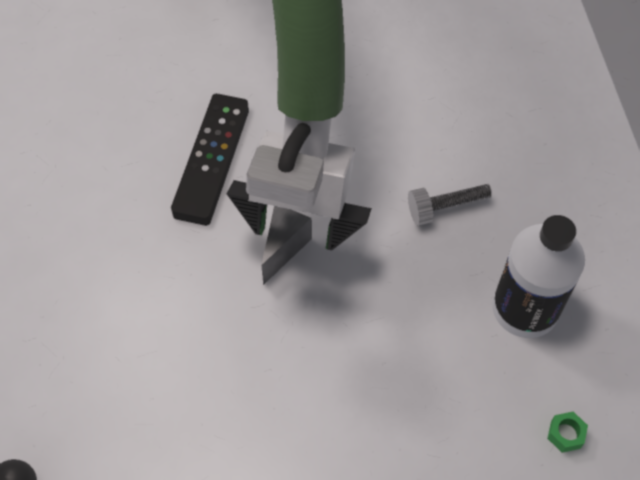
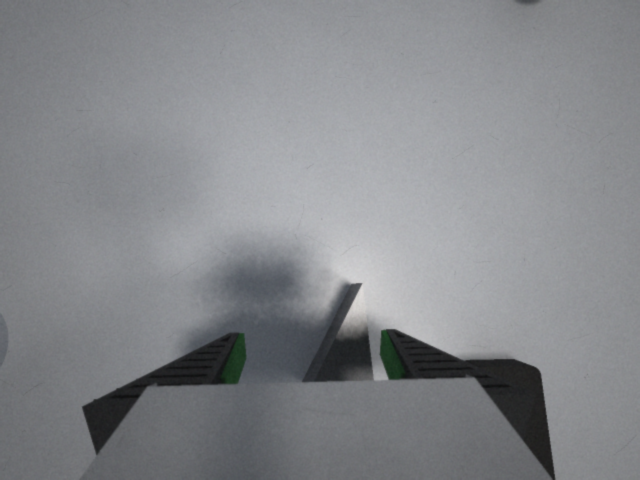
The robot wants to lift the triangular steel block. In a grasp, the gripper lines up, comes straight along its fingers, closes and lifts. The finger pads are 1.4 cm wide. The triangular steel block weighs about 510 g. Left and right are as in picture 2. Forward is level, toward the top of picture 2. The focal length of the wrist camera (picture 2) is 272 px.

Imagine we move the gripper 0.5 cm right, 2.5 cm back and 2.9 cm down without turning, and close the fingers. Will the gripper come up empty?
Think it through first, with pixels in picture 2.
Open fingertips: (265, 379) and (377, 376)
Their height above the table: 3.1 cm
Way in: clear.
The fingers overlap it by 1.7 cm from their tips.
Width at the pads: 4.0 cm
Once gripped, the pads press on it head-on.
Weight: about 510 g
Center of mass: (342, 360)
The pads can hold that.
Answer: No

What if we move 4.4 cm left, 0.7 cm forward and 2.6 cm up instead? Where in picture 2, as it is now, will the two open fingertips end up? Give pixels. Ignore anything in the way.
(111, 342) and (282, 338)

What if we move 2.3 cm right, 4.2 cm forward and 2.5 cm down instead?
(297, 260) and (405, 258)
